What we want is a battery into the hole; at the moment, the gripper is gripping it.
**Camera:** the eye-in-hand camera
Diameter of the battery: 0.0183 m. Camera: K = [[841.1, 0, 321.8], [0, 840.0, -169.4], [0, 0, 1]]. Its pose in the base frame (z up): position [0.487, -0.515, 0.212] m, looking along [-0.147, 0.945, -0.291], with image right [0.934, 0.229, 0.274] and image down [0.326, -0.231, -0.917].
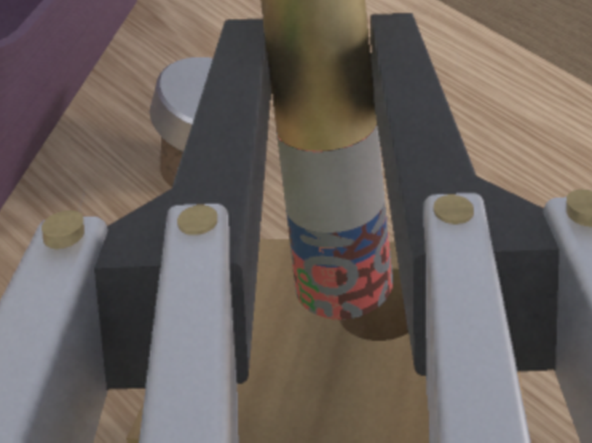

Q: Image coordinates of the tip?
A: (344,284)
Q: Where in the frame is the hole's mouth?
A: (383,302)
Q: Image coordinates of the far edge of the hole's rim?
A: (376,269)
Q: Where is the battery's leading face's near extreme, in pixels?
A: (349,320)
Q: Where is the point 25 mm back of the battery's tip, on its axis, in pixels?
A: (330,162)
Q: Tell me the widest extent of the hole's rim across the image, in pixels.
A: 95
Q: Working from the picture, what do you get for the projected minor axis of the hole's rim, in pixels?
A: 71
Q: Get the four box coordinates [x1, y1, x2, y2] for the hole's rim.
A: [336, 268, 431, 341]
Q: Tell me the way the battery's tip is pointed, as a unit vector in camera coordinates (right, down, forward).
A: [0.10, 0.98, 0.17]
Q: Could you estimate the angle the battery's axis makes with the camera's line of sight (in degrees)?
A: 51.8
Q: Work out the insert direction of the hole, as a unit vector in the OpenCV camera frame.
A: [0.16, 0.97, 0.20]
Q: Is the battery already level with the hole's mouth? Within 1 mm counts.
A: no
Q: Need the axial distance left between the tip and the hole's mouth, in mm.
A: 11.4
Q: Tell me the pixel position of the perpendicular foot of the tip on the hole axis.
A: (374,252)
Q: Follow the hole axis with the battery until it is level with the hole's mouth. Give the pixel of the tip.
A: (353,336)
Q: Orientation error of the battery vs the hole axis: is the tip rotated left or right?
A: left
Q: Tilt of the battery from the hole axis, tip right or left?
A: left
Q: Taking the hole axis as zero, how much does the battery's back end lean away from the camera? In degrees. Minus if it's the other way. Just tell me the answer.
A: 1.4
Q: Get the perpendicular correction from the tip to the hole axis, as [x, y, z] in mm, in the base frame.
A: [4.0, 8.5, 1.9]
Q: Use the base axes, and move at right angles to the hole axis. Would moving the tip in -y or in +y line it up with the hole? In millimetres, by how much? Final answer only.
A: 8.5 mm +y
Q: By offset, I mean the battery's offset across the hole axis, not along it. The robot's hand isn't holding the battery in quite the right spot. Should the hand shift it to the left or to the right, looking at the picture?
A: It should shift it to the right.
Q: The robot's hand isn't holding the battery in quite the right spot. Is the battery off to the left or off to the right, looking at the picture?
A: It's off to the left.
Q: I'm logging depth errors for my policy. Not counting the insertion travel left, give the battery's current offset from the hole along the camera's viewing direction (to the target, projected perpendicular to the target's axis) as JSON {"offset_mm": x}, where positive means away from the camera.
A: {"offset_mm": -6.8}
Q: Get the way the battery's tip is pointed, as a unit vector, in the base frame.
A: [0.39, -0.04, -0.92]
